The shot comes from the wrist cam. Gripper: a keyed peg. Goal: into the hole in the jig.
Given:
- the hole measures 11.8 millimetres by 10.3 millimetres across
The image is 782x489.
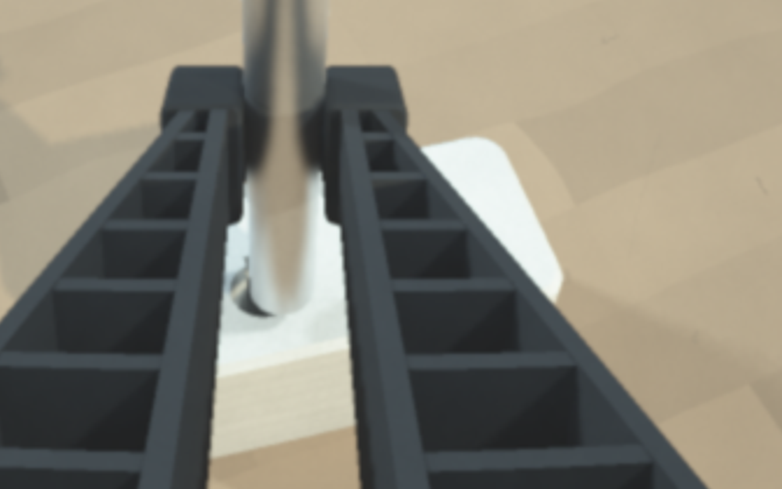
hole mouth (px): (263, 289)
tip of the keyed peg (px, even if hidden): (282, 289)
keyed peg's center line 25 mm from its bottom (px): (283, 190)
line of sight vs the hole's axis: 33°
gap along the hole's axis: 4.1 mm
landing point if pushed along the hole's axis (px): (282, 303)

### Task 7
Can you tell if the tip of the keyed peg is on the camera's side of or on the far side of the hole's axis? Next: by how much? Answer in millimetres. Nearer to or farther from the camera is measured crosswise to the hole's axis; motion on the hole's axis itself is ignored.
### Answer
2.7 mm to the camera's side

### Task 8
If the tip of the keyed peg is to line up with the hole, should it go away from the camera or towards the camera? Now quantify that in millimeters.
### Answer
2.7 mm away

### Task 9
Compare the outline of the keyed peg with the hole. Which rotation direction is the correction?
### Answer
Counterclockwise

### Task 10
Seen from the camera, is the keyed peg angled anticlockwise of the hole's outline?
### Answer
No

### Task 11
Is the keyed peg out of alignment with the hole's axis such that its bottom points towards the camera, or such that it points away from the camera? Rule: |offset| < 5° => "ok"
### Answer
ok

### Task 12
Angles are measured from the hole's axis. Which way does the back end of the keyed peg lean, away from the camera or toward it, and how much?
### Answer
Toward the camera, 2 degrees.

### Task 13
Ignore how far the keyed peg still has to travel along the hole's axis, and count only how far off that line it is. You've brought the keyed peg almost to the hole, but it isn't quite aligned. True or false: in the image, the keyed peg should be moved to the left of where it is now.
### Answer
True

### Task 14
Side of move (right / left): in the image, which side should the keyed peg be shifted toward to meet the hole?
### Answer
Left
